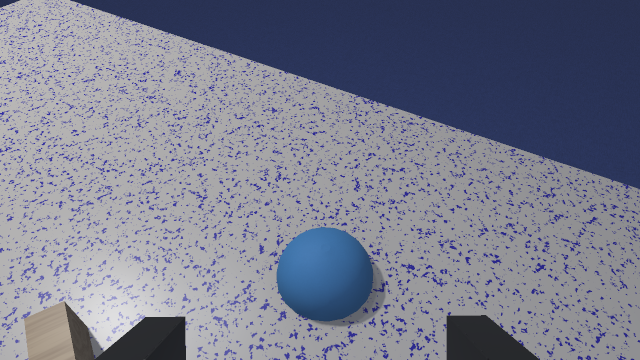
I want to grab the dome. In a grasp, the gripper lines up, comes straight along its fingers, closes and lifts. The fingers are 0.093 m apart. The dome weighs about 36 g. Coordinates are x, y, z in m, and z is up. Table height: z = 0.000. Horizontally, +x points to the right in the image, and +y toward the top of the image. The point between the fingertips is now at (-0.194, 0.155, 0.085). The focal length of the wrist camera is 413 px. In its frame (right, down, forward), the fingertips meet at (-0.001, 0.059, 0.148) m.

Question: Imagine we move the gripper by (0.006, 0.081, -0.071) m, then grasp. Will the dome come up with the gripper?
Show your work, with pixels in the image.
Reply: Open fingertips: (251, 261) and (402, 261)
Their height above the table: 0.014 m
Way in: clear.
The fingers overlap it by 0.021 m from their tips.
Width at the pads: 0.057 m
Once gripped, the pads press on it about 15° from head-on.
Weight: about 36 g
Center of mass: (325, 265)
The pads can hold that.
Answer: Yes.
